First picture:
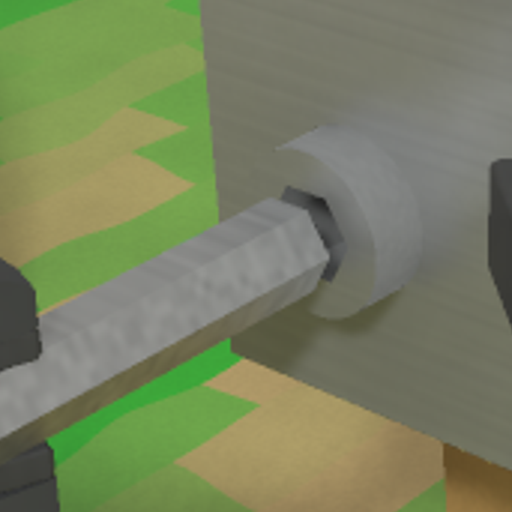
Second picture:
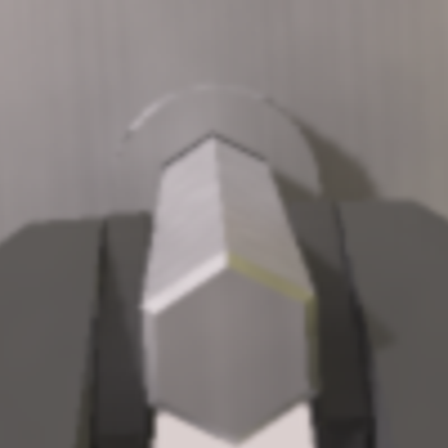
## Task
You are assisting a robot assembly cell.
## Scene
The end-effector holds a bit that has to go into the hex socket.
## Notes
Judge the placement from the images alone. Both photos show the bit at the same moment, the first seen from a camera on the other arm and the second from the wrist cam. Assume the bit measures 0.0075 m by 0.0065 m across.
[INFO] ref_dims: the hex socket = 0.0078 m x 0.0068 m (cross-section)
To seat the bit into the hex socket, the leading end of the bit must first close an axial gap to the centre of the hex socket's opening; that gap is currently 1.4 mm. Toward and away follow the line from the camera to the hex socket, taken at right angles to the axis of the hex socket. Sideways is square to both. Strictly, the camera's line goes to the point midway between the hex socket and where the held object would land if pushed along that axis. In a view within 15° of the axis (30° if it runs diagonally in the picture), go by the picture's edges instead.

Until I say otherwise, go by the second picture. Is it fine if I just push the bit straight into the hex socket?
Yes. It's lined up and straight, so push it straight in.
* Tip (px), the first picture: x=296, y=241
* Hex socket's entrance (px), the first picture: x=309, y=234
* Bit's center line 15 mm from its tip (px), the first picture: x=147, y=321
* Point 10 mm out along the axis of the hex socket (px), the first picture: x=212, y=285
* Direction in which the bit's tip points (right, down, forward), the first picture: [0.72, -0.29, 0.63]
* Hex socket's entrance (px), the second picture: x=215, y=192
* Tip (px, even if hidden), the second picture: x=216, y=194
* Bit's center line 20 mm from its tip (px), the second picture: x=221, y=242
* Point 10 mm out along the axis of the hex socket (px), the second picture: x=217, y=214
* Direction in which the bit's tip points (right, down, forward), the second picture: [-0.08, -0.02, 1.00]
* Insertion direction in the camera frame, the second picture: [-0.07, -0.02, 1.00]
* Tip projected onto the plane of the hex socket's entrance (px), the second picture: x=216, y=191
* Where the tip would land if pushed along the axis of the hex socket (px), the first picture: x=309, y=234
